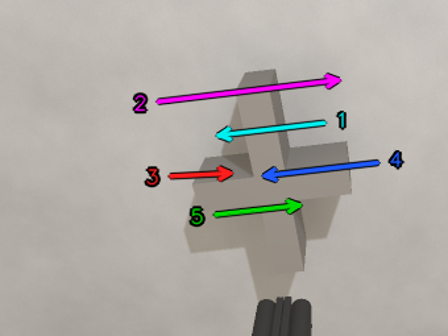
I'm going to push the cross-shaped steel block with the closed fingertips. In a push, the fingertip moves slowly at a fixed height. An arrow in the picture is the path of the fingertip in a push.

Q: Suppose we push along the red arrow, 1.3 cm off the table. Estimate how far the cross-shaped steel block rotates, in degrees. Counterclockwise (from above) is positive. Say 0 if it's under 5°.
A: 0
